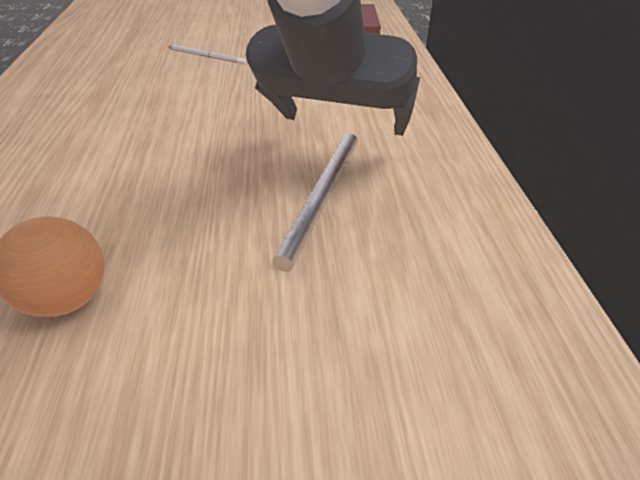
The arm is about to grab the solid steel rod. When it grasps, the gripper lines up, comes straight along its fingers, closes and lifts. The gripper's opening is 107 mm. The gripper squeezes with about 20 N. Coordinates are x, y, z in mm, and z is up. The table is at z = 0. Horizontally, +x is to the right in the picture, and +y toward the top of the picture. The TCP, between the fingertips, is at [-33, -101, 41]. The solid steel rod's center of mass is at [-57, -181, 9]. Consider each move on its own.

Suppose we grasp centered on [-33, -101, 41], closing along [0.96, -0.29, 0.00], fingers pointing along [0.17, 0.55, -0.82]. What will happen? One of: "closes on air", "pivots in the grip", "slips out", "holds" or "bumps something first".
closes on air

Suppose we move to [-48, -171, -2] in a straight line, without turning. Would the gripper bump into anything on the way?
Yes.

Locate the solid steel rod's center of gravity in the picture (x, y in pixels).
[321, 192]

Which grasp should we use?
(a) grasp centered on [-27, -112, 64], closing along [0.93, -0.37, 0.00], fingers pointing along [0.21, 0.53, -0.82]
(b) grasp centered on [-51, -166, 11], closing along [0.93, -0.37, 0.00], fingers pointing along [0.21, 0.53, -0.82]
(b)

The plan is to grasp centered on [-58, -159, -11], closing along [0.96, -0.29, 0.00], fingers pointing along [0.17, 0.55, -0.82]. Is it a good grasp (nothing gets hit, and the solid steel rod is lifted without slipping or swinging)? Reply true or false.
false
